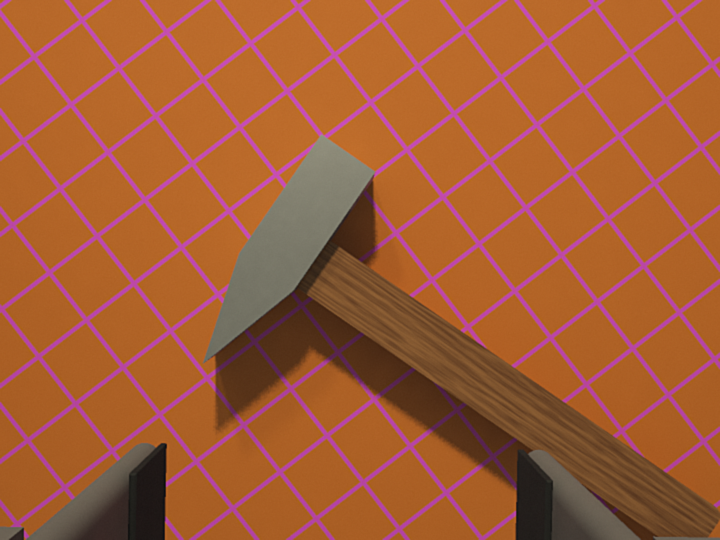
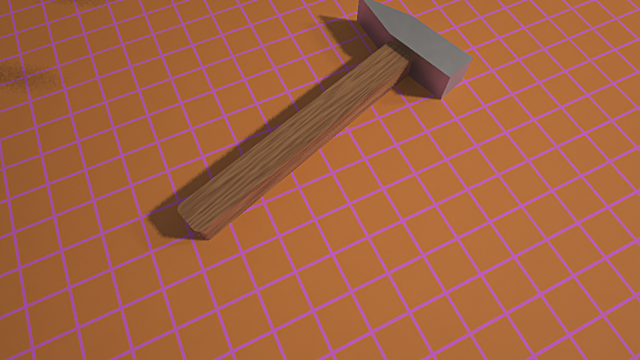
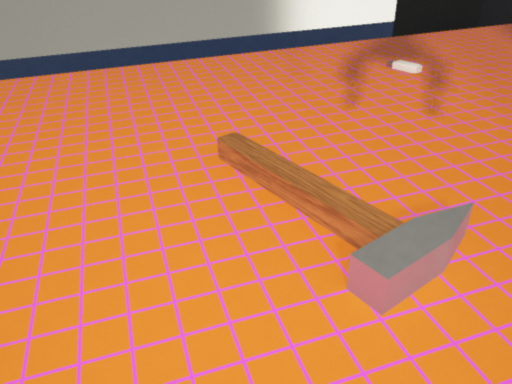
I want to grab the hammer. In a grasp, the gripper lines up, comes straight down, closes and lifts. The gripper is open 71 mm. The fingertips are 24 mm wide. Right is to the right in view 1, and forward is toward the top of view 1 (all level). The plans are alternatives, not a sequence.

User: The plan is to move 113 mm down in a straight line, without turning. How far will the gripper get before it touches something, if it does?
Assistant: All the way

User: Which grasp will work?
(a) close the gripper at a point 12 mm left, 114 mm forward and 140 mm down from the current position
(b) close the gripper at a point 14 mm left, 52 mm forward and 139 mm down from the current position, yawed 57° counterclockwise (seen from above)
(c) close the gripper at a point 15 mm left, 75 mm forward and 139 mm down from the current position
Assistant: (c)

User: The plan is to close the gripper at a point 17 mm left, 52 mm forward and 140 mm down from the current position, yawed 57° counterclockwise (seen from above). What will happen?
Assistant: A finger hits the hammer on the way in.

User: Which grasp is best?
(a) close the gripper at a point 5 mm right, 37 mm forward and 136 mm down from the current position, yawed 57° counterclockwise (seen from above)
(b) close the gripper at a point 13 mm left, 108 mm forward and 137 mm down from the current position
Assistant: (a)

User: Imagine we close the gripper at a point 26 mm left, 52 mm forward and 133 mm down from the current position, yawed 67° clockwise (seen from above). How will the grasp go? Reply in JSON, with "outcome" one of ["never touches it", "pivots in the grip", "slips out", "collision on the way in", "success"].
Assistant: {"outcome": "success"}

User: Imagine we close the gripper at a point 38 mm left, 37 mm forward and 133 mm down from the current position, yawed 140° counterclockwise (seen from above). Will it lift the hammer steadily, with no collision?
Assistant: Yes.

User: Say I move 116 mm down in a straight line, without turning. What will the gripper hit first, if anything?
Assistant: Nothing

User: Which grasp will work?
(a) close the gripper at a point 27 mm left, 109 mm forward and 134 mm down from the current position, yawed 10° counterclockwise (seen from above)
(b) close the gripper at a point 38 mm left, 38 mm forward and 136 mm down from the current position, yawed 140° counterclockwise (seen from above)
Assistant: (b)
